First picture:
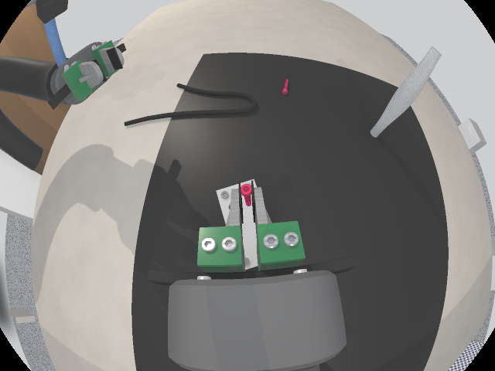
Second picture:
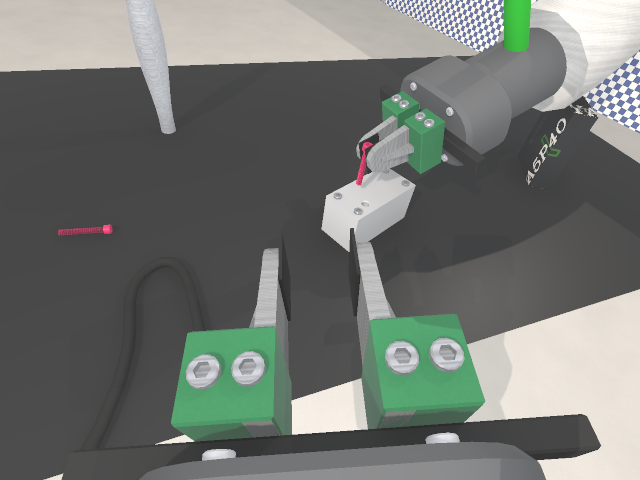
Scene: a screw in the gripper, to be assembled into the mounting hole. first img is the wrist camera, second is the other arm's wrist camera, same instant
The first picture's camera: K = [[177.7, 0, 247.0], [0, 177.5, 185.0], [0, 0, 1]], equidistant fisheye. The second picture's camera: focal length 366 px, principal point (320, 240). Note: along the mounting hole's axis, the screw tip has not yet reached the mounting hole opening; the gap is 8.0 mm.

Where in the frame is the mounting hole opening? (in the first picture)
(232, 207)

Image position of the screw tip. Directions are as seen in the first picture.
(248, 203)

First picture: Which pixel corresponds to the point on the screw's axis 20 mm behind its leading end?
(247, 195)

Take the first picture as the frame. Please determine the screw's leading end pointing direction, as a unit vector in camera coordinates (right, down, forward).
[0.05, 0.34, 0.94]

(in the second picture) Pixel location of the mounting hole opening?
(365, 203)

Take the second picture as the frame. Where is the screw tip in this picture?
(358, 183)

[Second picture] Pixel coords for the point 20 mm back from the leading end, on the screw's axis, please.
(364, 159)

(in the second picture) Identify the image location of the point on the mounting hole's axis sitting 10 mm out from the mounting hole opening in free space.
(368, 192)

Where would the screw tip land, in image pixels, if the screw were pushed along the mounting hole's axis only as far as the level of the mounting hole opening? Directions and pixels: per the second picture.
(356, 193)

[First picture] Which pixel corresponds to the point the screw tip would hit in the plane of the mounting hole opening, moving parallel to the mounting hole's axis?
(248, 206)

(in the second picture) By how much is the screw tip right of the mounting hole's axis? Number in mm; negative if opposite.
-7.7
